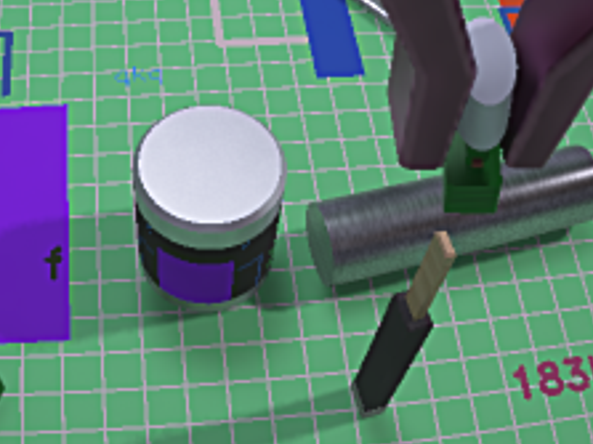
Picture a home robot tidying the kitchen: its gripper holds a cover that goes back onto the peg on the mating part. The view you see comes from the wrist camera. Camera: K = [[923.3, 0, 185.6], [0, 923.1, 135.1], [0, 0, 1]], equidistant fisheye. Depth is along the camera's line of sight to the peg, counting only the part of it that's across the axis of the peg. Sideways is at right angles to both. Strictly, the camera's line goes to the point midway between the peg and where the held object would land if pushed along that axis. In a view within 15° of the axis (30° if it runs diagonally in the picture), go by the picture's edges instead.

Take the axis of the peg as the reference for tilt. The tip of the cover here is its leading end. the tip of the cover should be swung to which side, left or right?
left
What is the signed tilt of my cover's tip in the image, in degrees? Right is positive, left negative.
9°
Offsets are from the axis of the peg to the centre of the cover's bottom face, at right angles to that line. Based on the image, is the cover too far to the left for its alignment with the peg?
Yes
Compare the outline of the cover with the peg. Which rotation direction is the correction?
Counterclockwise
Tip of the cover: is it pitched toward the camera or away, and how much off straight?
Away, 5°
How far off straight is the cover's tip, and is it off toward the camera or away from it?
5°, away from the camera
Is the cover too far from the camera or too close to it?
Too close to the camera, by 1.1 mm.
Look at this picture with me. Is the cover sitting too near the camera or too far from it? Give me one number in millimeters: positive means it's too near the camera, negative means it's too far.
+1.1 mm
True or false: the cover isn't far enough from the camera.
True
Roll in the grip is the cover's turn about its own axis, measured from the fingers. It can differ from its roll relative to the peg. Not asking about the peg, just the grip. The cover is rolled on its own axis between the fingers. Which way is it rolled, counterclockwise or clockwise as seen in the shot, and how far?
Clockwise, 8°
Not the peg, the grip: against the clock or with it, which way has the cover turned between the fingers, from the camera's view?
with
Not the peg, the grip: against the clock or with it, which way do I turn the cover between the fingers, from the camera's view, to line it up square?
against
